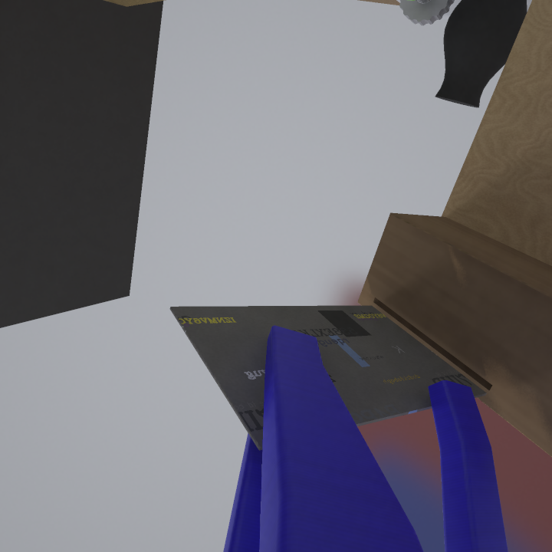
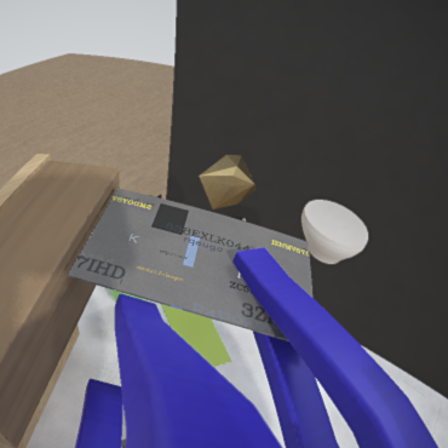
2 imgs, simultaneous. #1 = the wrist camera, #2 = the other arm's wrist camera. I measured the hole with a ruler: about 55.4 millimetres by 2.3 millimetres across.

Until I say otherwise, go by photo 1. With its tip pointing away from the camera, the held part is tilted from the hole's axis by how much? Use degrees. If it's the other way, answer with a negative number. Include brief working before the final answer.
Tip at [421, 344]
50 mm back along its center line: [317, 354]
If it were straight, that would be at [313, 365]
The difference has a component of 5.4 px nearer to the camera
At about 2.09 px/mm, that's 5.4 / 2.09 = 2.6 mm
Its rear end leans asin(2.6 / 50) = 3° that way, so its tip points further from the camera
So: 3
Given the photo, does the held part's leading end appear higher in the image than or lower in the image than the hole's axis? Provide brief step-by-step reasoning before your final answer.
Tip at [421, 344], hole at [425, 338]
Gap along the axis ≈ 2.6 mm
Pushed straight in, it lands at [426, 343]
Its miss has a component of 5.8 px toward the bottom of the picture
Scale that way ≈ 2.81 px/mm
Offset = 5.8 / 2.81 = 2.1 mm
So: Lower
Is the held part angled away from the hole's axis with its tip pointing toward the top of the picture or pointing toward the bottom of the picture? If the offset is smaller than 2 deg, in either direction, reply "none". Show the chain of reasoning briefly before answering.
Tip at [421, 344]
50 mm back along its center line: [317, 354]
If it were straight, that would be at [313, 365]
The difference has a component of 9.8 px toward the top of the picture
At about 3.48 px/mm, that's 9.8 / 3.48 = 2.8 mm
Its rear end leans asin(2.8 / 50) = 3° that way, so its tip points toward the bottom of the picture
So: Down
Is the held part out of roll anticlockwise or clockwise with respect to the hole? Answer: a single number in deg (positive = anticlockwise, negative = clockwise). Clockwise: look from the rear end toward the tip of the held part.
1
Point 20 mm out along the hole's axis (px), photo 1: [387, 344]
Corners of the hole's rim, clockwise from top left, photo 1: [375, 297], [492, 385], [489, 390], [373, 302]
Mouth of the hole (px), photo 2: [91, 226]
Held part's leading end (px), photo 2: [96, 226]
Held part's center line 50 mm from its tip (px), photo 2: [224, 261]
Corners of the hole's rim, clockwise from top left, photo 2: [113, 187], [114, 191], [62, 277], [61, 272]
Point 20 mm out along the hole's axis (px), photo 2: [141, 235]
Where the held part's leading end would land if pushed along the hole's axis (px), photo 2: [89, 224]
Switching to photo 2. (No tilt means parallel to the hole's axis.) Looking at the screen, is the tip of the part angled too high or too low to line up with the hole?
Too high
